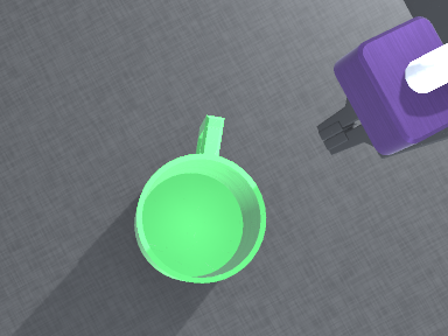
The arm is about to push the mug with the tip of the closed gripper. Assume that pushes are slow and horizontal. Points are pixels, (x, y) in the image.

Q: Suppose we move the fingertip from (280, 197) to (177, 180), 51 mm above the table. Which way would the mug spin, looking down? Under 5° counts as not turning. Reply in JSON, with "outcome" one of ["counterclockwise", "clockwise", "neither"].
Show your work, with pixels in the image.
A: In the image, it goes mostly left.
The center of mass is at (196, 213).
The push's line passes above the center of mass.
Pushing left, above the center of mass, turns it counterclockwise.
Answer: {"outcome": "counterclockwise"}
